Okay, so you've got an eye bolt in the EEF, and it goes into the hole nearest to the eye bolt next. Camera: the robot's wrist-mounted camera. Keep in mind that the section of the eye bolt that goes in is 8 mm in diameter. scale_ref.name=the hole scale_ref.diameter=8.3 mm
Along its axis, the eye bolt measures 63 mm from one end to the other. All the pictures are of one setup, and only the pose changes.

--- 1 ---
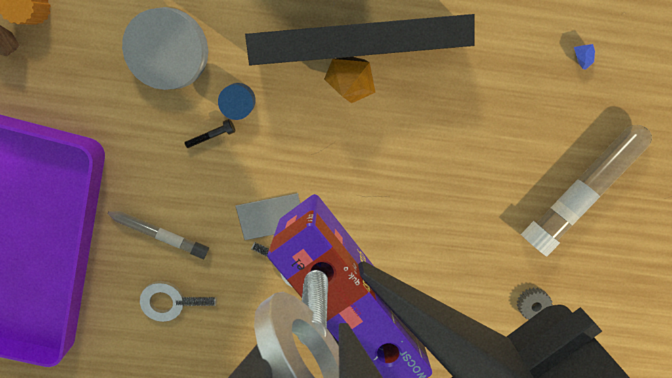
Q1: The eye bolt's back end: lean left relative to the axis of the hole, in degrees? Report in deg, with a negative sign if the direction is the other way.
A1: 0

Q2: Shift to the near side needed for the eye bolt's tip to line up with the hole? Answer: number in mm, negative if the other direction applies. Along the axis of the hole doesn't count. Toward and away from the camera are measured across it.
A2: -1.5

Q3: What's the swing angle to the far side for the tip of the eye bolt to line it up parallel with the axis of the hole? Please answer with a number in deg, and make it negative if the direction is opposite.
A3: 0

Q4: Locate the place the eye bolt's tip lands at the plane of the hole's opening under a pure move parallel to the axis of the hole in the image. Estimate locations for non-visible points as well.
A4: (317, 269)

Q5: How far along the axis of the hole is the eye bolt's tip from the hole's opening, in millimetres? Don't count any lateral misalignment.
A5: 9.4 mm

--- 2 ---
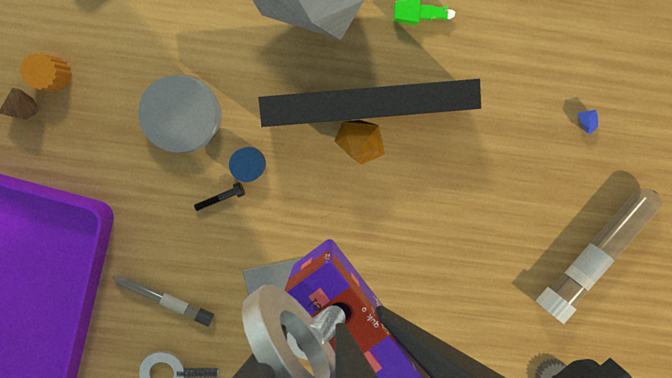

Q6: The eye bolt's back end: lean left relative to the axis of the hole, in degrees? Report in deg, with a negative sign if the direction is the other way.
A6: 11

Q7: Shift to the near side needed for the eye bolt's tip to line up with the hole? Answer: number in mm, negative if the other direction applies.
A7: 0.2

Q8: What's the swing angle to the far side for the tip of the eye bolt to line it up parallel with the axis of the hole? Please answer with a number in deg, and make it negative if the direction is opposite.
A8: -9

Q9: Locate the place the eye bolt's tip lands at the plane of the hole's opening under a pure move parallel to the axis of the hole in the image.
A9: (333, 315)

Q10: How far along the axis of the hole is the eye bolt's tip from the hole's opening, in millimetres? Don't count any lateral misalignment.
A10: 1.7 mm

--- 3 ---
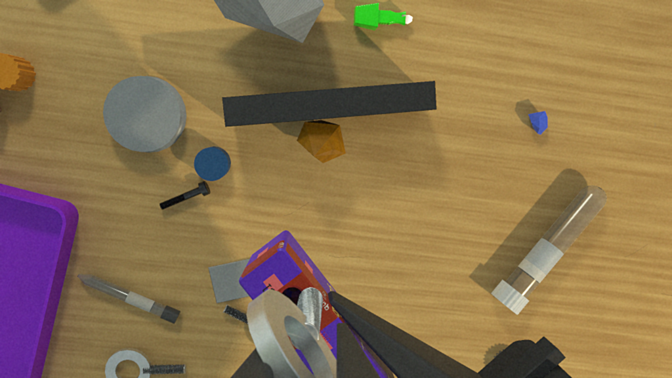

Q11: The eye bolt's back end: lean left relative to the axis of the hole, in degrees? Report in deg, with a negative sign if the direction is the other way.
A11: 3

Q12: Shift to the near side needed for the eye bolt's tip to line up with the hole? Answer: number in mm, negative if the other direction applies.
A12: -4.6

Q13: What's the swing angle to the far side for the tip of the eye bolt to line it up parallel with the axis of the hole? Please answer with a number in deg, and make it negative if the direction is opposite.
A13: 1

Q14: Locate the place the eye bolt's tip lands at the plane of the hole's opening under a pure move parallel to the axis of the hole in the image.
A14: (311, 287)

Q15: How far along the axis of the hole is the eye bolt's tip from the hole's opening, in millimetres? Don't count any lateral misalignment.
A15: 13.5 mm

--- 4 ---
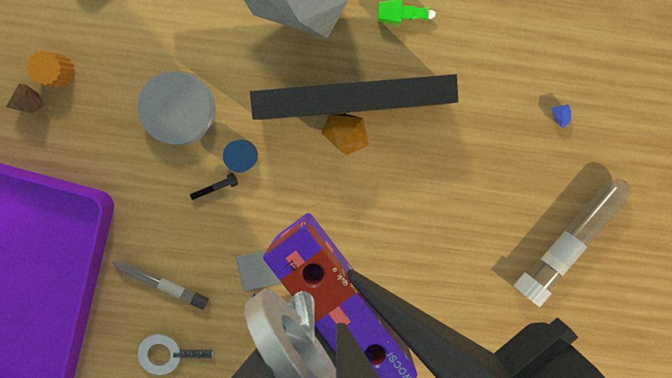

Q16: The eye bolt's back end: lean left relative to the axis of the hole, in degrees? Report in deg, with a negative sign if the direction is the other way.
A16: -2

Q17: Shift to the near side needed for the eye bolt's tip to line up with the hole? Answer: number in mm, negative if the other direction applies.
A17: 3.4

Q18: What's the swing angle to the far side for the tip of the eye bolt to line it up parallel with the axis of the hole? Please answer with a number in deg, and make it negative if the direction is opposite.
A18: -2

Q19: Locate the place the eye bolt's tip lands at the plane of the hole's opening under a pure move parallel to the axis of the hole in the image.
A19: (307, 282)

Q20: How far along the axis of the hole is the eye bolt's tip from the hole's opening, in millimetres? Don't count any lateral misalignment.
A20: Hard to tell from nearly end-on: probably 9 to 30 mm. A side view would settle it.

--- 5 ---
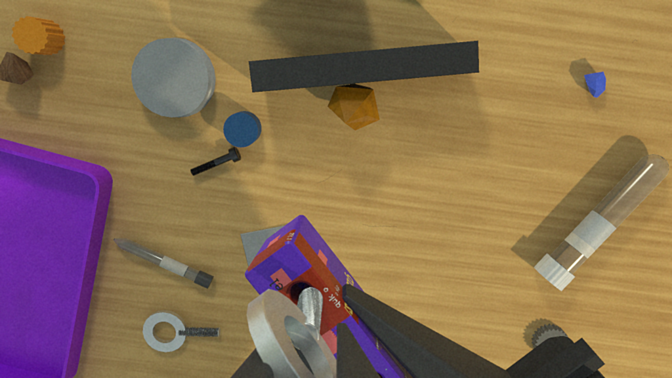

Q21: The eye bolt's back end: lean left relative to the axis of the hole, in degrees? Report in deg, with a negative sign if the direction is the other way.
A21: -1

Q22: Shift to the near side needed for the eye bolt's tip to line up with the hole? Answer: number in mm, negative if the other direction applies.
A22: 0.0

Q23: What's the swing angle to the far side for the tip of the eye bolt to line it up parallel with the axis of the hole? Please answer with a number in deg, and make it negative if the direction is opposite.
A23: -5

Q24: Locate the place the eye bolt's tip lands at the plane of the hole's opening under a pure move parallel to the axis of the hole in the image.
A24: (311, 297)

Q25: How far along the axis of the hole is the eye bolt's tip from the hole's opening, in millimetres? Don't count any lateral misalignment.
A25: 0.9 mm

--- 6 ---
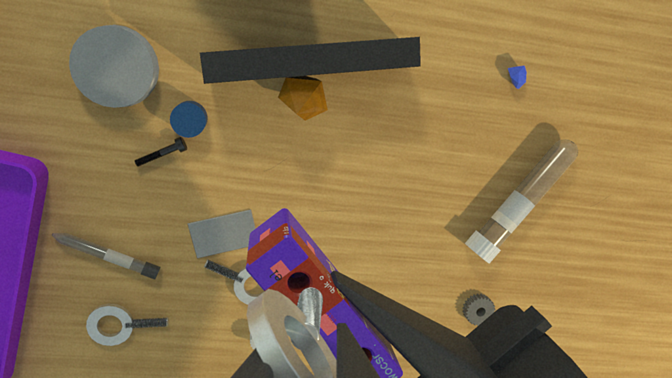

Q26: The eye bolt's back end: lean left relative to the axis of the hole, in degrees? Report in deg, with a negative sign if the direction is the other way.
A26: 6

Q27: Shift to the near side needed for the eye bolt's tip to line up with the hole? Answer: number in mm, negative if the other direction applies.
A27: -1.2

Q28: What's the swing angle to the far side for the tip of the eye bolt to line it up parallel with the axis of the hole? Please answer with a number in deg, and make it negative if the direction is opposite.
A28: -8

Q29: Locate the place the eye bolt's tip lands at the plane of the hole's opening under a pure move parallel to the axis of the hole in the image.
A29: (307, 279)

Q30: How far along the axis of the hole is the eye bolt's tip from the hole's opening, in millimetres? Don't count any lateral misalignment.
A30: 16.8 mm

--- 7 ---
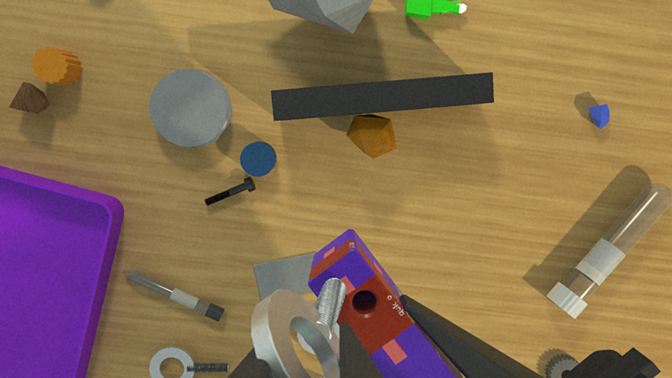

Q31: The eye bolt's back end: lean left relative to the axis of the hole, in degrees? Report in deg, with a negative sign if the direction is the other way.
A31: 8

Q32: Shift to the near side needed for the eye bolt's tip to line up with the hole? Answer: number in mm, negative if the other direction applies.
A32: -5.7

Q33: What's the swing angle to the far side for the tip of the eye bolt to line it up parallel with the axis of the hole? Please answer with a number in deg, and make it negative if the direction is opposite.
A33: 5

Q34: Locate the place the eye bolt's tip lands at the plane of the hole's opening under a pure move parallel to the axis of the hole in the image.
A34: (334, 288)

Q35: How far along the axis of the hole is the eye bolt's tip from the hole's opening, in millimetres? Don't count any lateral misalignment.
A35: 0.9 mm

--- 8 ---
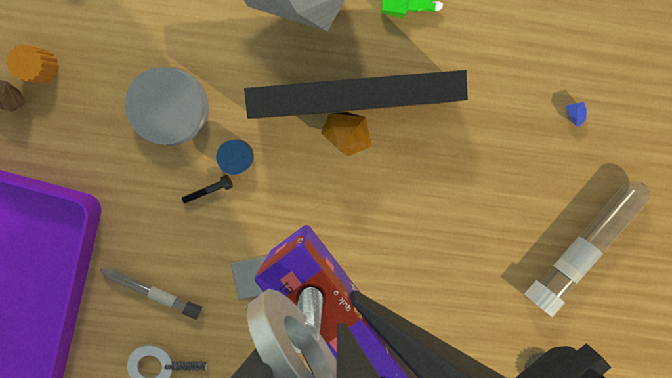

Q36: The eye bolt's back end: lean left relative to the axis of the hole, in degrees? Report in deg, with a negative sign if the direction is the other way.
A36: 0

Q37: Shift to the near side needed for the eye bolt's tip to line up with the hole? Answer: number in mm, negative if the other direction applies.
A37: 0.0

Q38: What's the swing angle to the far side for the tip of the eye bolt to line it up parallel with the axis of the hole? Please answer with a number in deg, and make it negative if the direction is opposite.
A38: 0

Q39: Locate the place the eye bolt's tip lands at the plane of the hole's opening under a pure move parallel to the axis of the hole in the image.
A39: (311, 298)

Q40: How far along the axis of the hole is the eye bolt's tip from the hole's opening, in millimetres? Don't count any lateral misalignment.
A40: 0.1 mm
